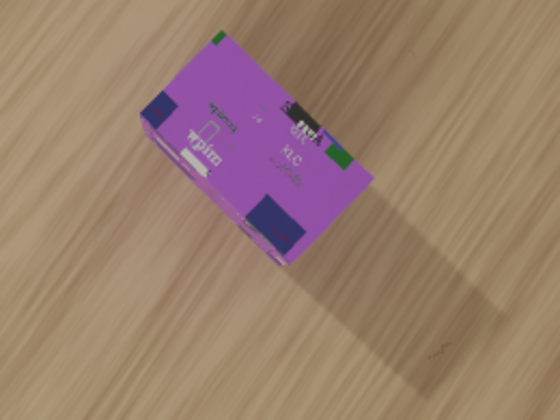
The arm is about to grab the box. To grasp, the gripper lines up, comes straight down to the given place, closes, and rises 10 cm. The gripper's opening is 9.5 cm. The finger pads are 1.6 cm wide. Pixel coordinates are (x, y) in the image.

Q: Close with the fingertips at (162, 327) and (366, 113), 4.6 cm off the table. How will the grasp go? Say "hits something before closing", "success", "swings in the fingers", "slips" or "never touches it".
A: success
